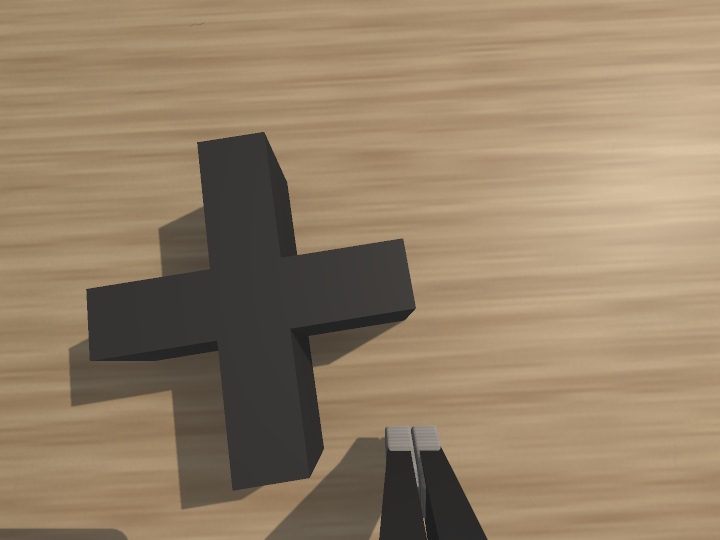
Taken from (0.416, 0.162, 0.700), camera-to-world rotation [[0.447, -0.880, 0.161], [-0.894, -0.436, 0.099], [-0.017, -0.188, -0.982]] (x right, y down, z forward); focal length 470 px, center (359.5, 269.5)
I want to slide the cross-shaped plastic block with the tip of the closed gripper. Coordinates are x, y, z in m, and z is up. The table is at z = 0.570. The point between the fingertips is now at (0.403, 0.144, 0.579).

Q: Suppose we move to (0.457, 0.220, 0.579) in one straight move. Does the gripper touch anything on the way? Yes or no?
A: Yes
